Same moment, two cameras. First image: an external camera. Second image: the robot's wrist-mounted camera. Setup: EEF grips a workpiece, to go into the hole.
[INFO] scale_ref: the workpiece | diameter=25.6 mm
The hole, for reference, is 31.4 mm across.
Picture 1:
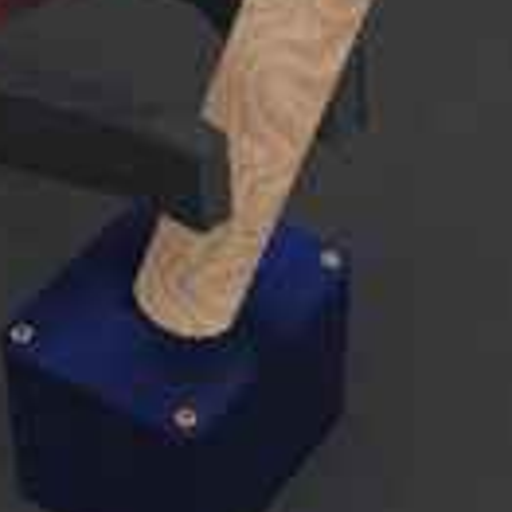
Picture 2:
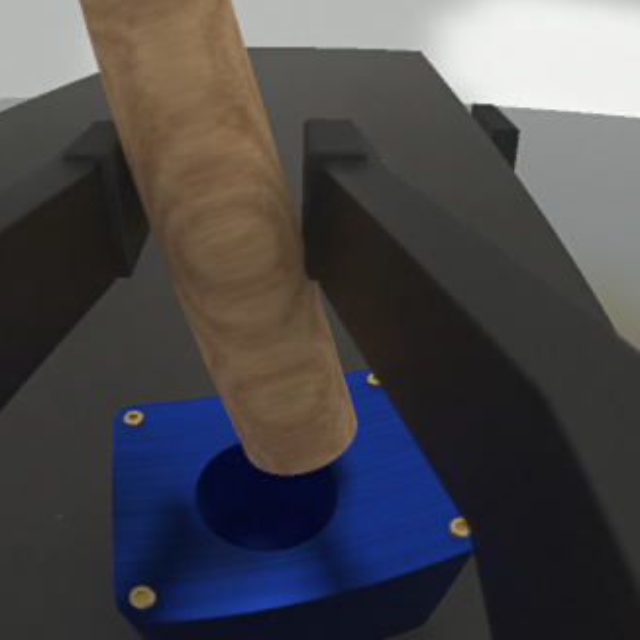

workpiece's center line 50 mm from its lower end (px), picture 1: [247, 146]
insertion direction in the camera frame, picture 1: [0.03, 0.69, 0.72]
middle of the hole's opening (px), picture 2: [266, 490]

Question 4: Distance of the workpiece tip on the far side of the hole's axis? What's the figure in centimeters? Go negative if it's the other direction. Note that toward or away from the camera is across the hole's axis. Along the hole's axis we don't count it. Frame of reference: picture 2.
1.05

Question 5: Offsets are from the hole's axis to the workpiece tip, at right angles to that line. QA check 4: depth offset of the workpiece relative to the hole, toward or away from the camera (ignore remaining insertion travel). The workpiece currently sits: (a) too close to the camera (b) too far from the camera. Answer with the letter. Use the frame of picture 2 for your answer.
b

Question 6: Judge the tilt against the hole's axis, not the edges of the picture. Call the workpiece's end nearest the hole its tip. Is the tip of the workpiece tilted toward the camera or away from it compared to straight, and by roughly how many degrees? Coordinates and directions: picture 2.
Toward the camera, 9.6°

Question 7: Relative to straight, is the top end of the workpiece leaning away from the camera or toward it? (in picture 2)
It leans 9.6 degrees away from the camera.
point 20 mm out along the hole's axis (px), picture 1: [178, 229]
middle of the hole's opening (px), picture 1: [179, 285]
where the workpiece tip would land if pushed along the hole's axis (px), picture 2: [300, 454]
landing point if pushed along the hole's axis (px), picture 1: [185, 322]
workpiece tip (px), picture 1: [185, 299]
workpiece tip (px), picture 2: [300, 433]

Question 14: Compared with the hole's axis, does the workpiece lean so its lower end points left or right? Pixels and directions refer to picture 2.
right
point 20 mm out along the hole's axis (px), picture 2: [263, 437]
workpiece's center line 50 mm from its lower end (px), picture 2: [227, 232]

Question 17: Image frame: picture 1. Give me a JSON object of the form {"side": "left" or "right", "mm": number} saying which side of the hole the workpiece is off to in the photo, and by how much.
{"side": "right", "mm": 1.3}

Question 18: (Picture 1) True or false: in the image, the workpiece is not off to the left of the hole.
True
